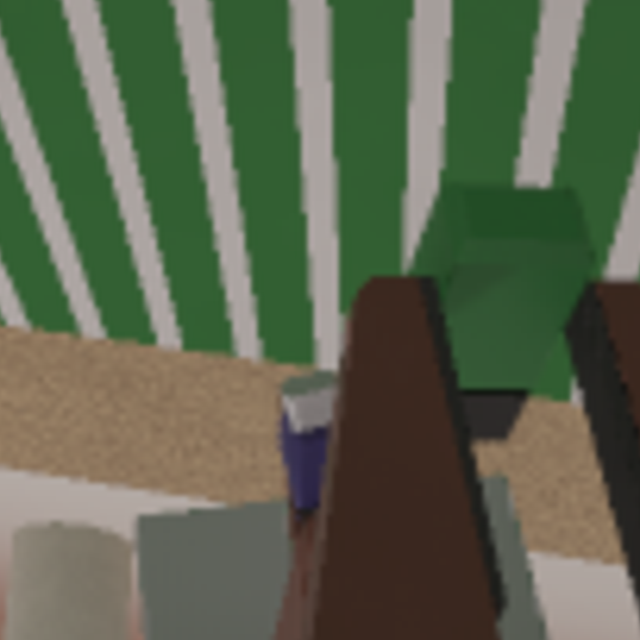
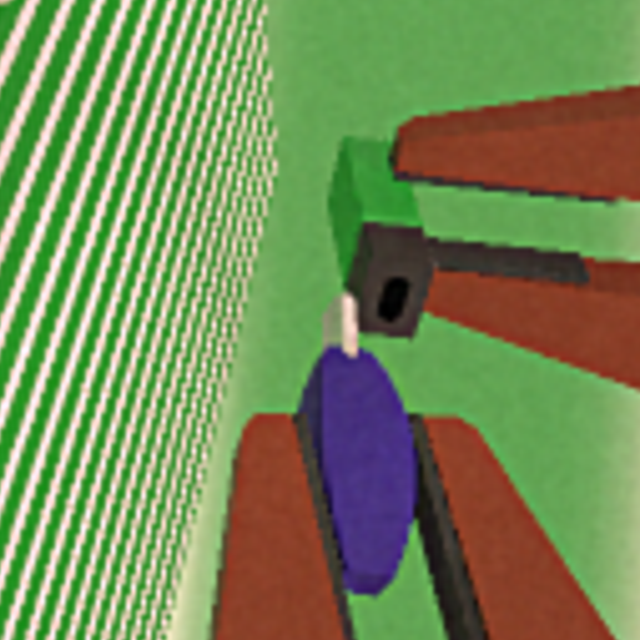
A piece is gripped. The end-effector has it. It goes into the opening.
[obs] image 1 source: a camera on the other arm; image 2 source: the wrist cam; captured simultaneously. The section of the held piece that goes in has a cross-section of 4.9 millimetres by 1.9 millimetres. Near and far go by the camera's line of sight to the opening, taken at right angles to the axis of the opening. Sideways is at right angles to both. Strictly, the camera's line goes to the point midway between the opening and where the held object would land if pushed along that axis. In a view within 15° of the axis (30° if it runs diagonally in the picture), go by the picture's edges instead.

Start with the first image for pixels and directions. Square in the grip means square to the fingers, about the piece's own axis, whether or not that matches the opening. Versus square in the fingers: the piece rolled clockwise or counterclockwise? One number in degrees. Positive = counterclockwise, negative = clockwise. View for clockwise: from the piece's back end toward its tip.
-6

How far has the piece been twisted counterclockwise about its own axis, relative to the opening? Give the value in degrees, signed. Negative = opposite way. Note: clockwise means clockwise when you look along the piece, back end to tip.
-7

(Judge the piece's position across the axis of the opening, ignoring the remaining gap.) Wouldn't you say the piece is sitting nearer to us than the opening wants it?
No

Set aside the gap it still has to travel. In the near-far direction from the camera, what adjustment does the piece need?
Move it nearer the camera.

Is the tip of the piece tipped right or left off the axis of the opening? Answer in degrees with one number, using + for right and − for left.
-17

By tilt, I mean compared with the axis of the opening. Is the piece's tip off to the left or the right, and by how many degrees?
The left, 17°

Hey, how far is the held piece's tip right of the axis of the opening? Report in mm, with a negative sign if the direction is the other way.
-9.5
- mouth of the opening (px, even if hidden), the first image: (438, 402)
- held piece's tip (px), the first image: (308, 383)
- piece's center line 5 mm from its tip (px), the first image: (318, 414)
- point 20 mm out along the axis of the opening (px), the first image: (384, 527)
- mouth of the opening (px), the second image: (393, 299)
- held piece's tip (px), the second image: (337, 308)
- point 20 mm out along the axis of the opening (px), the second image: (427, 437)
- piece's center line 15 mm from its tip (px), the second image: (350, 456)
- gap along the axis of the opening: 11.4 mm
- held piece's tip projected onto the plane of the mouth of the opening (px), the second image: (323, 236)
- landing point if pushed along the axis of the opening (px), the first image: (334, 306)

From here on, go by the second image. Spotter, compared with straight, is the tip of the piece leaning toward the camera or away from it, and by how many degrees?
Toward the camera, 18°

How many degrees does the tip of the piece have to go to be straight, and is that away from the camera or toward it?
18°, away from the camera
